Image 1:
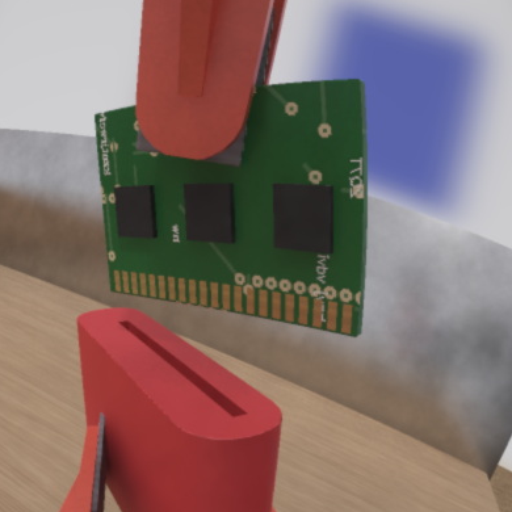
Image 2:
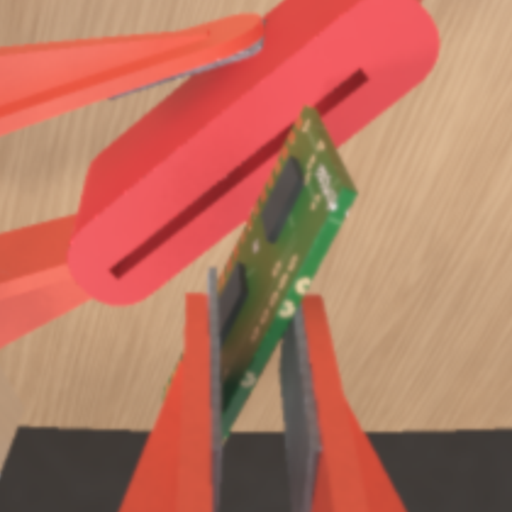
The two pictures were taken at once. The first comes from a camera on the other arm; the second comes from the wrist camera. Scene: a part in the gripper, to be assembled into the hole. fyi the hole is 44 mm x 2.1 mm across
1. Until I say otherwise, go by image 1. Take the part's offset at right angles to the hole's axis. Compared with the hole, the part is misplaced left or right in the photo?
Right

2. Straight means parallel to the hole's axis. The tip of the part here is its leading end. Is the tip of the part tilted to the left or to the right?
The tip is tilted to the right.

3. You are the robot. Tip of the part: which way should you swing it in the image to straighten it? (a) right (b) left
b

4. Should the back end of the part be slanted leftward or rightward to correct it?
It should be slanted rightward.

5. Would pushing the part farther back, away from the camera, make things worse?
No

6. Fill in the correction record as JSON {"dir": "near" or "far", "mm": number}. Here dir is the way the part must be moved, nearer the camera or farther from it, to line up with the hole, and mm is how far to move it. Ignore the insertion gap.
{"dir": "far", "mm": 2}
